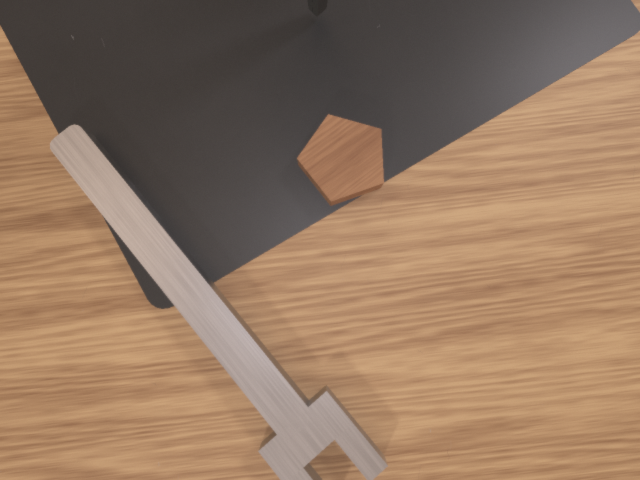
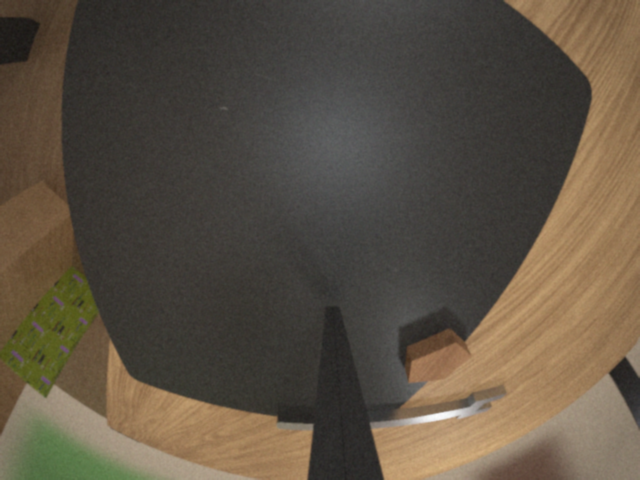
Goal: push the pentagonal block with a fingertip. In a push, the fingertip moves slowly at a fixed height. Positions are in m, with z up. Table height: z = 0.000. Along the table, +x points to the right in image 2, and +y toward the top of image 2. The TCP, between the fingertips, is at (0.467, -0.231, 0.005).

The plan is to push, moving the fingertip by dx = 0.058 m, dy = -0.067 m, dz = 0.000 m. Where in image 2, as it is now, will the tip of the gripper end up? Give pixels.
(408, 368)

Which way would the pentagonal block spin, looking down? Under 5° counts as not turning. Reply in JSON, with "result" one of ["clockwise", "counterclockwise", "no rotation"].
{"result": "counterclockwise"}
